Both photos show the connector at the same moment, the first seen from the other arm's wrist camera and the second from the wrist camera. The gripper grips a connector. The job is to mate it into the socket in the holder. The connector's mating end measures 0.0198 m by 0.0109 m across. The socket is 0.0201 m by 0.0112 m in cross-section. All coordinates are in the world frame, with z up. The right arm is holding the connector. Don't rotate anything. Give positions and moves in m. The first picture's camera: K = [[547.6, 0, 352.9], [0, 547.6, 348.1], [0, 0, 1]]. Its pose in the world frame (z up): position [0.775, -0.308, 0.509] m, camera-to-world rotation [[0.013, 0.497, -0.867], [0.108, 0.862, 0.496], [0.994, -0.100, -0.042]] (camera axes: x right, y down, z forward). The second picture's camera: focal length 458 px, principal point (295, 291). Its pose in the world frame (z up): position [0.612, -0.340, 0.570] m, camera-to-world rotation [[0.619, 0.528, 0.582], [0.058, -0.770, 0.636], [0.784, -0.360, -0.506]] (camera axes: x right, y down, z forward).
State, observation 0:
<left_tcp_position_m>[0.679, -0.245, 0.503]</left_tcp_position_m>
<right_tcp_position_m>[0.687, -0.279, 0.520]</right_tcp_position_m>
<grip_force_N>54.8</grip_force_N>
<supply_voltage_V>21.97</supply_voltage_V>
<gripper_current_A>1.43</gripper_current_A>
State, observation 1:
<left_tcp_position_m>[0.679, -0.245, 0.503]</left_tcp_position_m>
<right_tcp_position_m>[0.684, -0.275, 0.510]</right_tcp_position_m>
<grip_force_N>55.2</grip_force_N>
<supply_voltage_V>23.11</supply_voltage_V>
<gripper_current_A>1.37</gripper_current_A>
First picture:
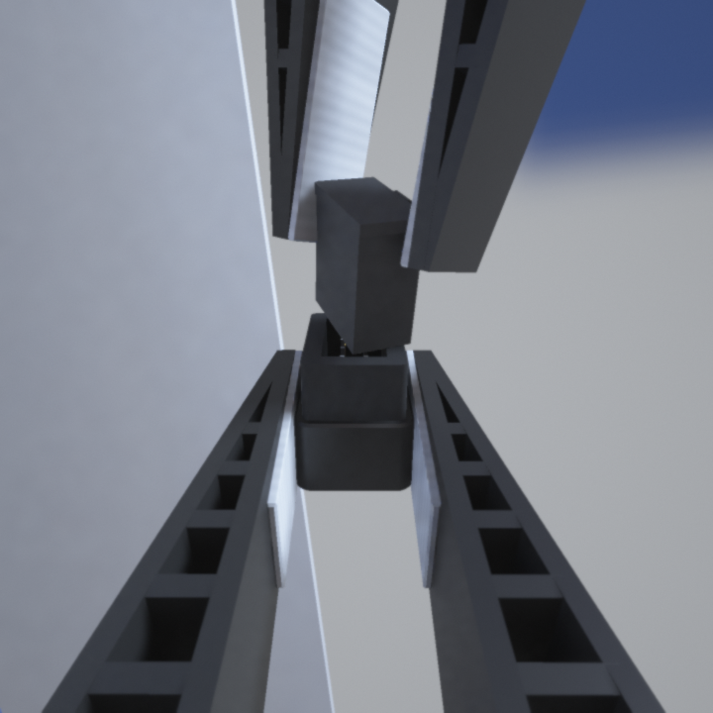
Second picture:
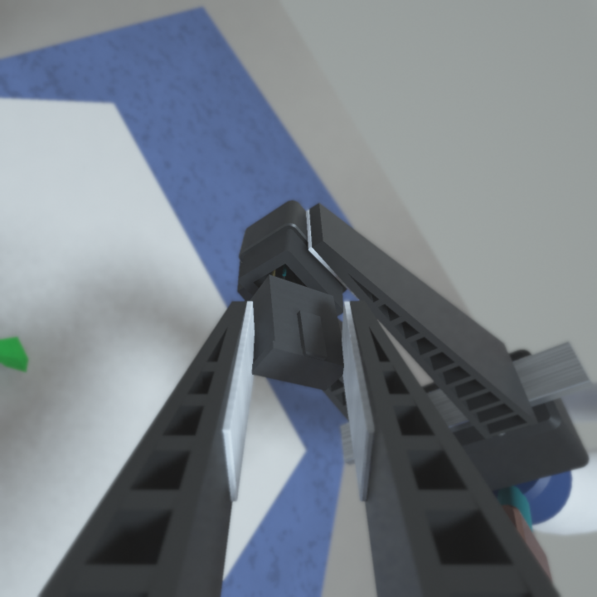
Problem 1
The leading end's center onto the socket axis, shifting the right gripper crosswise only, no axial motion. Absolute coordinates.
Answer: [0.685, -0.275, 0.509]
